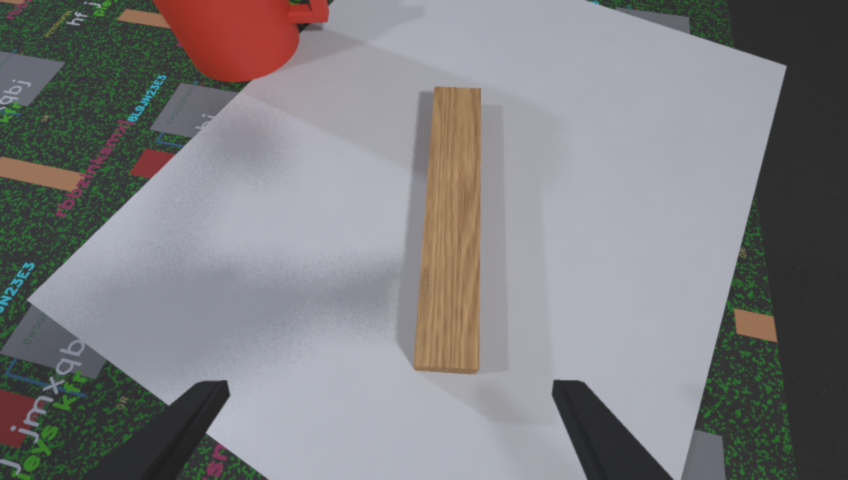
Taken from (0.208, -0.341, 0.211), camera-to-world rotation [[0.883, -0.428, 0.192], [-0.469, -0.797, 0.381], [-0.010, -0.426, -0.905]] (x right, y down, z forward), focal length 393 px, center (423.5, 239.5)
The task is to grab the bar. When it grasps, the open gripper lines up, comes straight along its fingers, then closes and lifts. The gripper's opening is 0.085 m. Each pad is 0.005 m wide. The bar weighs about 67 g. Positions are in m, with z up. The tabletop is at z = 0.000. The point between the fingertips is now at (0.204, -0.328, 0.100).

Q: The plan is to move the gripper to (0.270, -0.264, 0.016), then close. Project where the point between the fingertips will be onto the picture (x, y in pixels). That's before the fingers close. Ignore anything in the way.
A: (461, 230)

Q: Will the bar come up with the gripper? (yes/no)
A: yes

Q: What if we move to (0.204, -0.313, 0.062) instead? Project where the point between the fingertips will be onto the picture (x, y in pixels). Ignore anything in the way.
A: (380, 356)

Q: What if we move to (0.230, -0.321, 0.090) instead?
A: (459, 322)
